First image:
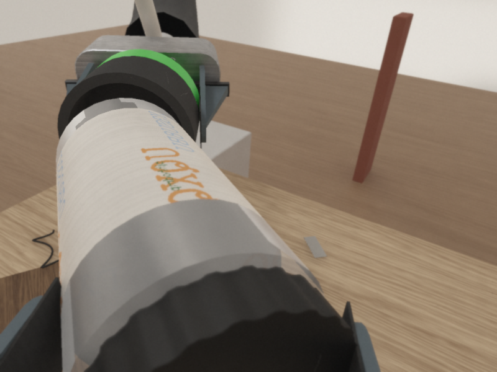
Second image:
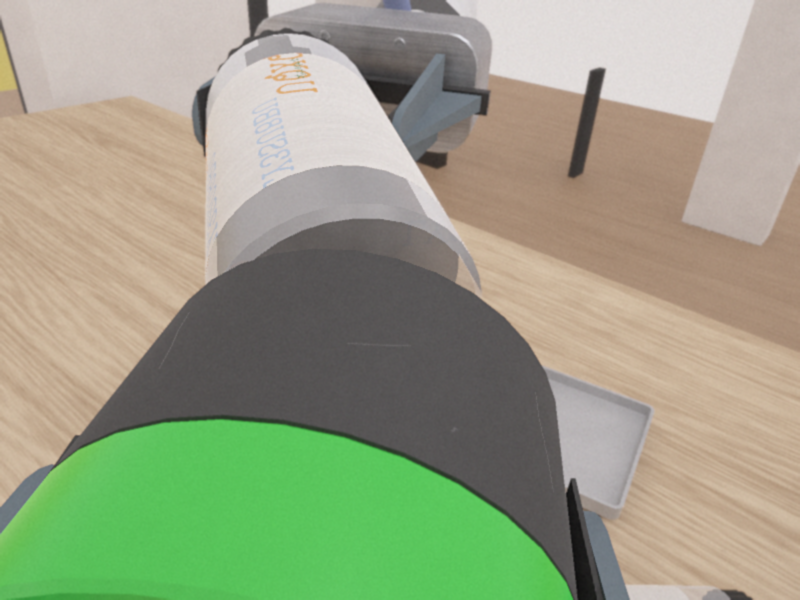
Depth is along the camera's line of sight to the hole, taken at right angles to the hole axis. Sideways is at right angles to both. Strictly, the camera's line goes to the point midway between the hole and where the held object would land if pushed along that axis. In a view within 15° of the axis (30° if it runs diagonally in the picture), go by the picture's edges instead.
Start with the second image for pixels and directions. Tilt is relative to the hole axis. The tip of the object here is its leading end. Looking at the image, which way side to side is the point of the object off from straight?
Right
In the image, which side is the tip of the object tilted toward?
Right
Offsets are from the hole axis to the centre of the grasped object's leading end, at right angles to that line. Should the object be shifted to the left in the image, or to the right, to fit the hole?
It should be shifted to the right.
